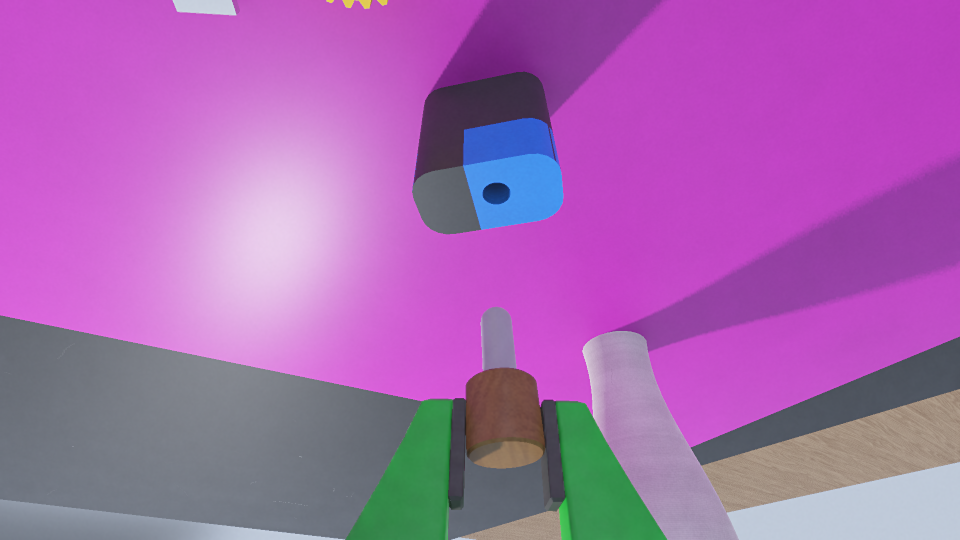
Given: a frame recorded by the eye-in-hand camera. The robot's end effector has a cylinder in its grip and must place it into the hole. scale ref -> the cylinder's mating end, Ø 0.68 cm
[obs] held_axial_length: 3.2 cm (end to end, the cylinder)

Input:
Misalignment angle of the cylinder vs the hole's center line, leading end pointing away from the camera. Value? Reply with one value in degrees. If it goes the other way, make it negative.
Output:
1.1
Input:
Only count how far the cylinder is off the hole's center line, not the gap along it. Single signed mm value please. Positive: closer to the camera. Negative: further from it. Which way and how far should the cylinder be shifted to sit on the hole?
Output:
9.8
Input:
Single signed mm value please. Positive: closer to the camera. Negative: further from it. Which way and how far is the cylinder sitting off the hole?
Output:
-9.8
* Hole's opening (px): (496, 193)
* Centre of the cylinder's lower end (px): (495, 309)
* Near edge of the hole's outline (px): (496, 182)
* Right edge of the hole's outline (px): (510, 192)
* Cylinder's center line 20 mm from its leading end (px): (501, 393)
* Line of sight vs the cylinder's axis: 53.1°
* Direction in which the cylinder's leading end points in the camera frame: [-0.04, -0.74, 0.67]
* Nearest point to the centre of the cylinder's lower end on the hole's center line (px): (501, 281)
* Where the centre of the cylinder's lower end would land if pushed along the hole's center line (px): (491, 223)
